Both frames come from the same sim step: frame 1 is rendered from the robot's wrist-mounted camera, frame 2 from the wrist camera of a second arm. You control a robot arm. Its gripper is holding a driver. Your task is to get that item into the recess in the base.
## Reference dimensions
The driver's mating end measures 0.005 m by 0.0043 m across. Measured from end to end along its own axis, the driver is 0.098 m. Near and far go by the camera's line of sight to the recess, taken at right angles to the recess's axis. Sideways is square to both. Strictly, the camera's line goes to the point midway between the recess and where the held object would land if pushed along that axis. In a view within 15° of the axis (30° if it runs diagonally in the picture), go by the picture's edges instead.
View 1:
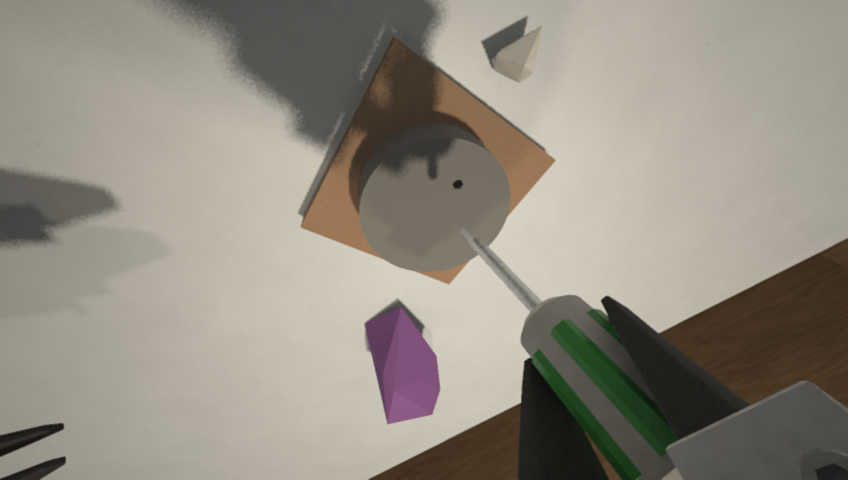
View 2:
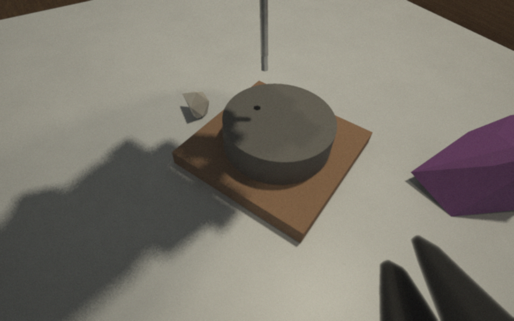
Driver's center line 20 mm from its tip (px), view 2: [264, 39]
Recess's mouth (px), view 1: [457, 184]
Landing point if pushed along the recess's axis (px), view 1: [446, 192]
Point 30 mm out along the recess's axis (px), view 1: [474, 213]
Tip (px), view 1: [465, 231]
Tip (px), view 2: [264, 70]
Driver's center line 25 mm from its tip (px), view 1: [495, 262]
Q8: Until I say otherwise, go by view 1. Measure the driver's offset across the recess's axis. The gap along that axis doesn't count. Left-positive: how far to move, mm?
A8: -7.2 mm
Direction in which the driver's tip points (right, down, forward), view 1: [-0.34, -0.50, 0.80]
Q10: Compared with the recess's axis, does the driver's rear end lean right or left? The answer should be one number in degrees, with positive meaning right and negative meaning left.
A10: 11
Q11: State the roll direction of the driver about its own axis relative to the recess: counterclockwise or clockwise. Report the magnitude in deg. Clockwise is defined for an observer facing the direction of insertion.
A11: Hard to tell from this view: somewhere between 23 deg clockwise and 6 deg counterclockwise. I'd look again from closer, or from another side.
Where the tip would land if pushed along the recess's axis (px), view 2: [261, 113]
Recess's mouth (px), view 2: [256, 107]
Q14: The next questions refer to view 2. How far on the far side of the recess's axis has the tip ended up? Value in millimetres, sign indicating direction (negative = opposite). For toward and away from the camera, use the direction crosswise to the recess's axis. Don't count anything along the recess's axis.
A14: -6.1
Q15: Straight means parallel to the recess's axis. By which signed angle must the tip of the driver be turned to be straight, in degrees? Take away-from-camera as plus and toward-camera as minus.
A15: +10°
